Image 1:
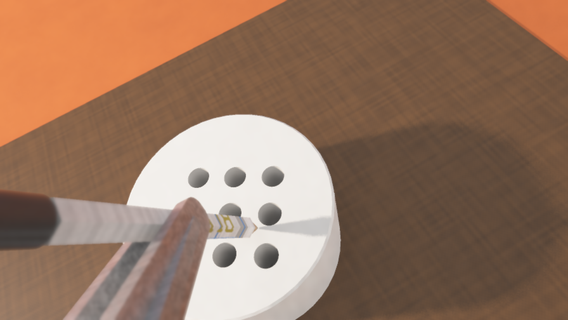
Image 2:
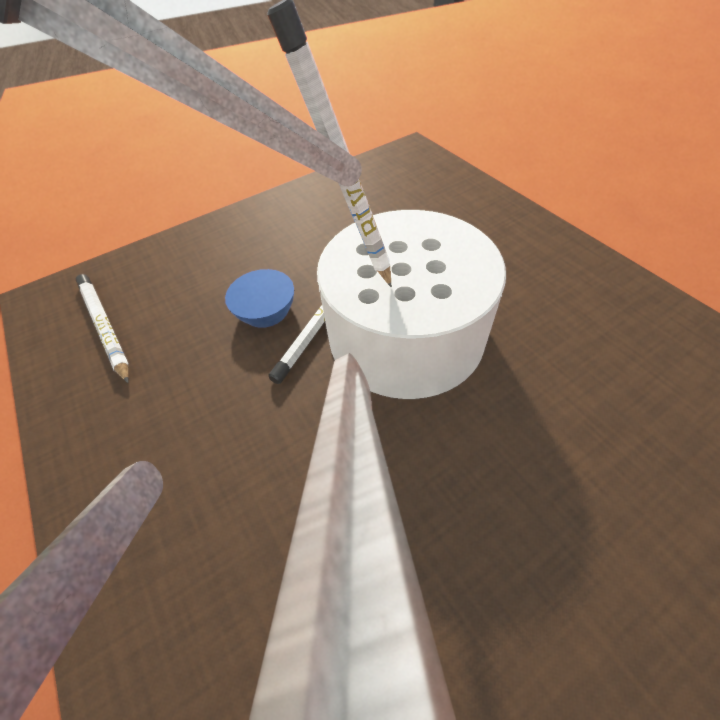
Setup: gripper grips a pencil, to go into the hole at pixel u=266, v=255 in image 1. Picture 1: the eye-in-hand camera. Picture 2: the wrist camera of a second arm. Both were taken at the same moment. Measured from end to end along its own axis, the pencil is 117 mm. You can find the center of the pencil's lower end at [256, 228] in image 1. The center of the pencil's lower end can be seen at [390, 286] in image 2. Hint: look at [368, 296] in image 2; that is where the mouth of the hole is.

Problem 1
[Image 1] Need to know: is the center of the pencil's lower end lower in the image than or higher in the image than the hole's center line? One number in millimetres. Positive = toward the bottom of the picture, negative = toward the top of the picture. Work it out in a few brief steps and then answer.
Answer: Lower end at [256, 228], hole at [266, 255]
Gap along the axis ≈ 0.6 mm
Pushed straight in, it lands at [257, 228]
Its miss has a component of 27.8 px toward the top of the picture
Scale that way ≈ 2.31 px/mm
Offset = 27.8 / 2.31 = 12.0 mm
Answer: -12.0

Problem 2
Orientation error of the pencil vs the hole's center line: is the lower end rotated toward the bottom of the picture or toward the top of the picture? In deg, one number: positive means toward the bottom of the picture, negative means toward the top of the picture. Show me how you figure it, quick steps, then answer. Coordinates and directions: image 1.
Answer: Lower end at [256, 228]
50 mm back along its center line: [200, 226]
If it were straight, that would be at [219, 179]
The difference has a component of 43.1 px toward the bottom of the picture
At about 3.01 px/mm, that's 43.1 / 3.01 = 14.3 mm
Its top leans asin(14.3 / 50) = 17° that way, so its lower end points toward the top of the picture
Answer: -17

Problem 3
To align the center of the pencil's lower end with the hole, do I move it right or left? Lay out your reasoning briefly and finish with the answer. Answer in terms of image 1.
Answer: Lower end at [256, 228], hole at [266, 255]
Gap along the axis ≈ 0.6 mm
Pushed straight in, it lands at [257, 228]
Its miss has a component of 9.7 px left
Scale that way ≈ 2.29 px/mm
Offset = 9.7 / 2.29 = 4.2 mm
Answer: Right

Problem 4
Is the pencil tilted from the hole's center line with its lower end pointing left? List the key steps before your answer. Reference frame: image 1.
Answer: Lower end at [256, 228]
50 mm back along its center line: [200, 226]
If it were straight, that would be at [219, 179]
The difference has a component of 16.7 px left
At about 3.06 px/mm, that's 16.7 / 3.06 = 5.5 mm
Its top leans asin(5.5 / 50) = 6° that way, so its lower end points right
Answer: No

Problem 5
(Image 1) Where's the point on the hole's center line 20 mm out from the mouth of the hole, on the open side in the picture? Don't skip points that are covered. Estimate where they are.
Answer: [254, 242]

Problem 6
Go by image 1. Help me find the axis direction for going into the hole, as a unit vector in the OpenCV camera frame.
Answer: [0.18, 0.47, 0.87]

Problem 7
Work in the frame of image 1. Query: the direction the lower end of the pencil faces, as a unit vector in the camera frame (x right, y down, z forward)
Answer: [0.28, 0.18, 0.94]

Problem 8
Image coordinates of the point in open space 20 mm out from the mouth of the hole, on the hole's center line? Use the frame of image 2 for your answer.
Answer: [367, 265]

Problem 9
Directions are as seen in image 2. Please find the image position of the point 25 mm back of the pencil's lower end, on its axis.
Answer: [375, 247]

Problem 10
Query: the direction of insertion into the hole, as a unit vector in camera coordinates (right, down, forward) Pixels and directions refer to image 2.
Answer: [0.06, 0.58, 0.81]

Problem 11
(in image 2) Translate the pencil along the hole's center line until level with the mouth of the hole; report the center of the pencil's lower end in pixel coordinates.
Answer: [390, 287]
